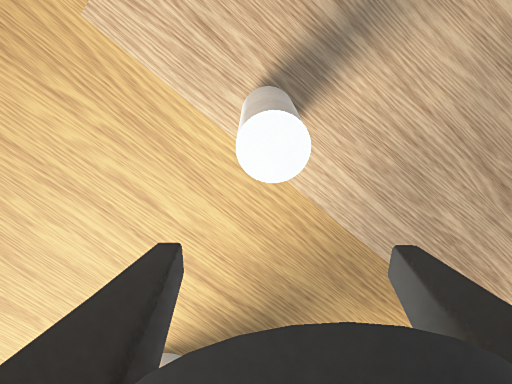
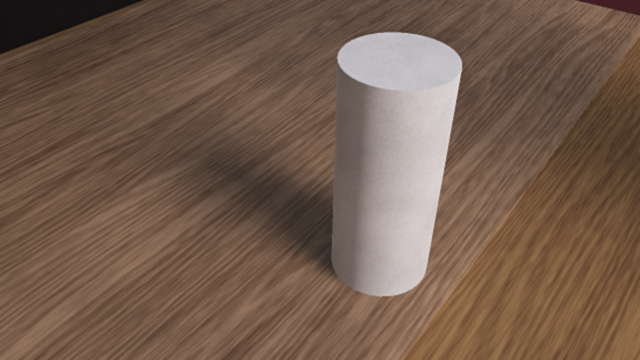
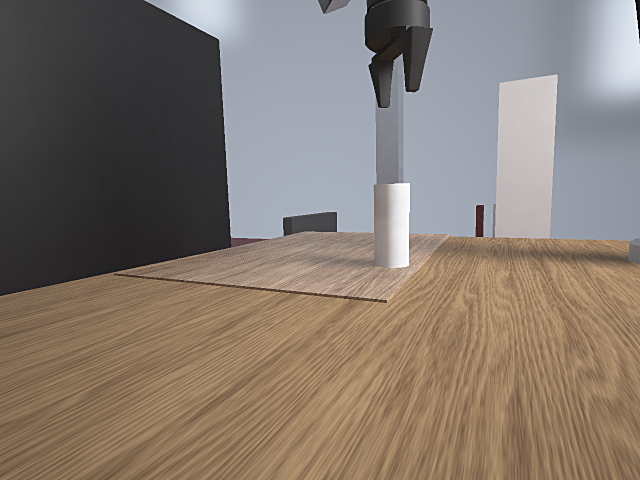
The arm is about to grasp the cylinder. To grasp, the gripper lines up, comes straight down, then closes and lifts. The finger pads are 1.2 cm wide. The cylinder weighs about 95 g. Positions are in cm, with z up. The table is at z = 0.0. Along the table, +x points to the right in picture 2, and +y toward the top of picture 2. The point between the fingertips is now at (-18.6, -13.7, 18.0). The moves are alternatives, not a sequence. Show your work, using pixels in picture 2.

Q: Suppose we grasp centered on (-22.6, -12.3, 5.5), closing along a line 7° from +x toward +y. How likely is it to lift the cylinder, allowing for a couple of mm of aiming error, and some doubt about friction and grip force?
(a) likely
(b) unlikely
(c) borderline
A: Open fingertips: (212, 129) and (376, 119)
Their height above the table: 5.5 cm
Way in: a finger hits the cylinder at (388, 39).
Answer: b

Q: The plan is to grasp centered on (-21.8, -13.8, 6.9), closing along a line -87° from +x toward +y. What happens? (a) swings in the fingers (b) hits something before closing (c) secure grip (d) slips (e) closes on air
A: Open fingertips: (315, 72) and (323, 173)
Their height above the table: 6.9 cm
Way in: clear.
The fingers overlap it by 2.1 cm from their tips.
They meet a corner or a slope.
That's too steep for friction to hold.
Answer: d

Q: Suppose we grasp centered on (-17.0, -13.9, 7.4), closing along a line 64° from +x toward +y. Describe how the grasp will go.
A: Open fingertips: (438, 155) and (487, 66)
Their height above the table: 7.4 cm
Way in: clear.
The fingers overlap it by 1.6 cm from their tips.
They only catch its edge, so the first finger pushes it aside.
Answer: A finger catches its edge, and pushes it aside.

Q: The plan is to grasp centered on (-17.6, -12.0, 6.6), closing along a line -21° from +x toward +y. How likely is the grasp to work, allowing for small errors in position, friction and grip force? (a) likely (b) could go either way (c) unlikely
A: Open fingertips: (354, 81) and (520, 113)
Their height above the table: 6.6 cm
Way in: clear.
The fingers overlap it by 2.4 cm from their tips.
They only catch its edge, so the first finger pushes it aside.
Answer: c

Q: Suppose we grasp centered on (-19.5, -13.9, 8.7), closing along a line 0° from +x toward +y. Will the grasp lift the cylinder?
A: Open fingertips: (294, 70) and (488, 71)
Their height above the table: 8.7 cm
Way in: clear.
The fingers overlap it by 0.4 cm from their tips.
Width at the pads: 3.7 cm
Once gripped, the pads press on it head-on.
Weight: about 95 g
Center of mass: (387, 172), 0.1 cm horizontally from the middle of where it's gripped
The pads can hold that.
Answer: Yes
